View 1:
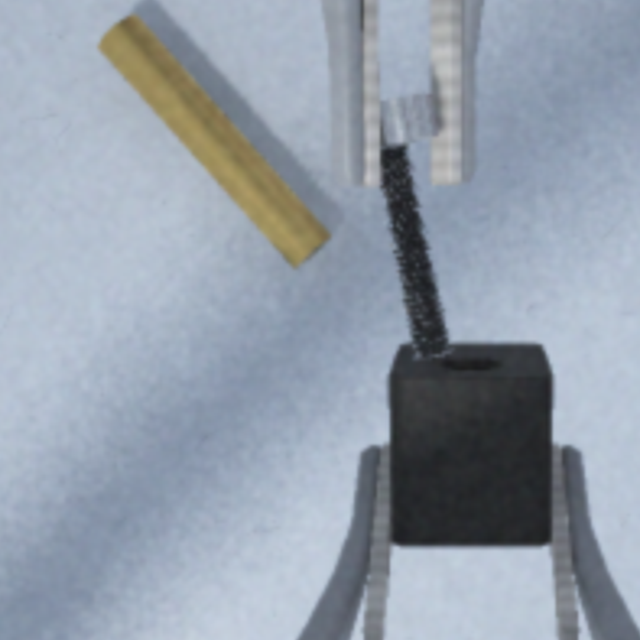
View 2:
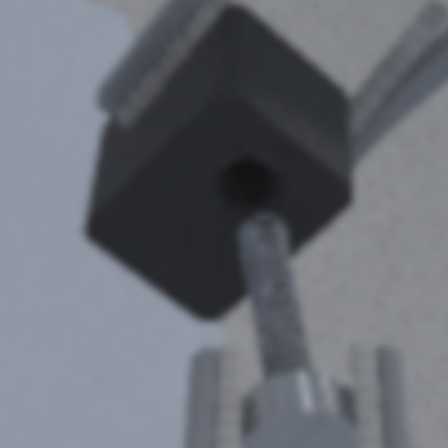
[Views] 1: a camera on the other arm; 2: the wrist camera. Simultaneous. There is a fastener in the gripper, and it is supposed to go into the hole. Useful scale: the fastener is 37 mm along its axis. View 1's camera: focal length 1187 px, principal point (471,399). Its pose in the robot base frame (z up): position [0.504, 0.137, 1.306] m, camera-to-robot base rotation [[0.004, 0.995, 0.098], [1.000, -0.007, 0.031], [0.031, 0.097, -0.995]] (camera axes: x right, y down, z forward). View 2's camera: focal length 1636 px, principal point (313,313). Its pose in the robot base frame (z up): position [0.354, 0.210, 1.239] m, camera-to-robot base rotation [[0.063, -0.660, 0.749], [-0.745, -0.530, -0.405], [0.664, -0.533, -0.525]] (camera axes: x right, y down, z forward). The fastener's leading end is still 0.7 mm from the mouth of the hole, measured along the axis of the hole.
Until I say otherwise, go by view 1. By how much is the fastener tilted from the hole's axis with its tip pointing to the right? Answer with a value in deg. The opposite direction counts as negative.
11
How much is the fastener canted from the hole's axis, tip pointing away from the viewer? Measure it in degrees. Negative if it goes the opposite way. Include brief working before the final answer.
If it were straight, the fastener would be seen about 80° from end-on
It's seen about 82° from end-on
Its back end leans 82 - 80 = 2° away from the viewer, so its tip points toward the viewer
=> -2
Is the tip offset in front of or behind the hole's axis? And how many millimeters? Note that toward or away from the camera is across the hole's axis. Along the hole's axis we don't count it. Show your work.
View 1: tip at (433,356), hole at (471,364)
View 2: tip at (262,232), hole at (246,187)
Let g be the gap along the axis, d the offset away from view 1's camera, and s the offset to the right in view 1
s ≈ -5.5 mm
In view 1 it looks 1.2 mm out along the axis: 0.98 g + 0.18 d = 1.2
In view 2 it looks 2.2 mm across the axis (right is positive): -0.64 d - 0.77 s = 2.2
Solving: g = 0.6 mm, d = 3.2 mm
=> Behind, 3.2 mm
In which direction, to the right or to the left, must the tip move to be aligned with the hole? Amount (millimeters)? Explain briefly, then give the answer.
Tip at (433,356), hole at (471,364)
Gap along the axis ≈ 0.7 mm
Pushed straight in, it lands at (433,360)
Its miss has a component of 37.9 px to the left
Scale that way ≈ 6.88 px/mm
Offset = 37.9 / 6.88 = 5.5 mm
=> Right, 5.5 mm
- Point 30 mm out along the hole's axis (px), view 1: (471,151)
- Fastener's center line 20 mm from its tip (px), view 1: (405,220)
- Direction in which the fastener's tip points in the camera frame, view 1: [0.19, 0.96, 0.19]
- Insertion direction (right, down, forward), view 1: [0.00, 0.98, 0.21]
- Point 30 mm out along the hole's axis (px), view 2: (241,334)
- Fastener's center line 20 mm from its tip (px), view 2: (282,346)
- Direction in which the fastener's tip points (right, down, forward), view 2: [-0.14, -0.70, 0.70]
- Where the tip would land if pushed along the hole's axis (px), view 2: (262,229)
